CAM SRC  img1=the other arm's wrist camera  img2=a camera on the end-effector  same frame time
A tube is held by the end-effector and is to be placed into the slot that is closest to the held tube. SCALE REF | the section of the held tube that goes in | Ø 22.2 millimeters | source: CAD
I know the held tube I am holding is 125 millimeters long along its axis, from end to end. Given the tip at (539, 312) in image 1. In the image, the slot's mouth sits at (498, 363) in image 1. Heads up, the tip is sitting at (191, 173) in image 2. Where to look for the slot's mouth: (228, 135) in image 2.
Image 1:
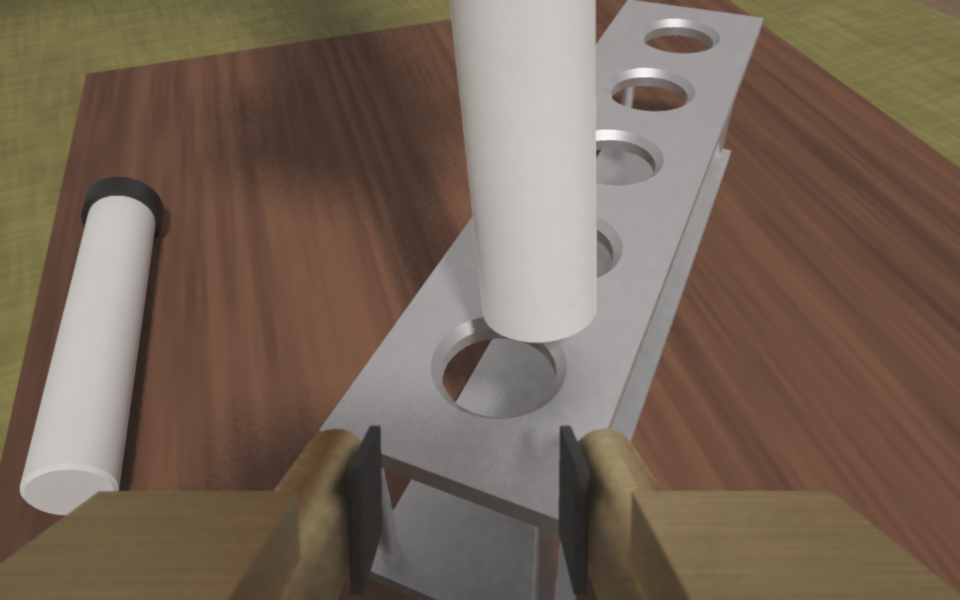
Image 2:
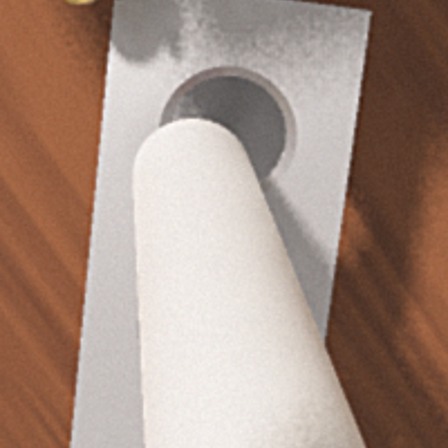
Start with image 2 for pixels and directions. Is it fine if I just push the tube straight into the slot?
No. Swing the tube's back end 6° left and 9° up in the image, pivoting on its tip. Shift the tube 6.9 mm right and 5.9 mm up in the image. Then slide it straight in.
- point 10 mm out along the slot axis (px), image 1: (498, 329)
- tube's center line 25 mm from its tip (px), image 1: (533, 196)
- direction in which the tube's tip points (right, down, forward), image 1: [0.09, 0.83, 0.55]
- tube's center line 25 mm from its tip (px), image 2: (202, 220)
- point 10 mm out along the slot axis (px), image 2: (227, 142)
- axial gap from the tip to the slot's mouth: 10.9 mm
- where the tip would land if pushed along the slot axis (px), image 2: (194, 165)
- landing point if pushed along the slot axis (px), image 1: (538, 349)
